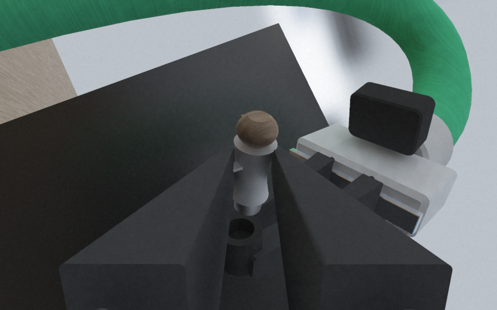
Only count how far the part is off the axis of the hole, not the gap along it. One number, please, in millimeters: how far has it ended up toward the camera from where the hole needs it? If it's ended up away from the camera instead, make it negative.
+1.3 mm
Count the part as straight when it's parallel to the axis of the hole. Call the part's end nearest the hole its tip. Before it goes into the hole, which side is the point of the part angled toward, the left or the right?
It's angled toward the left.
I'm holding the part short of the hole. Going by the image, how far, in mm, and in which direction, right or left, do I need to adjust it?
4.0 mm, left
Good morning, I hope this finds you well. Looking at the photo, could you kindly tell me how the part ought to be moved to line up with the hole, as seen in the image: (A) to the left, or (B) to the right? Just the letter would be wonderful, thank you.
A
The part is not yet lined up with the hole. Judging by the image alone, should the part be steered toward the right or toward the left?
Toward the left
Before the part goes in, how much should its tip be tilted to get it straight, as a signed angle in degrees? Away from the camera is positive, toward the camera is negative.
-5°
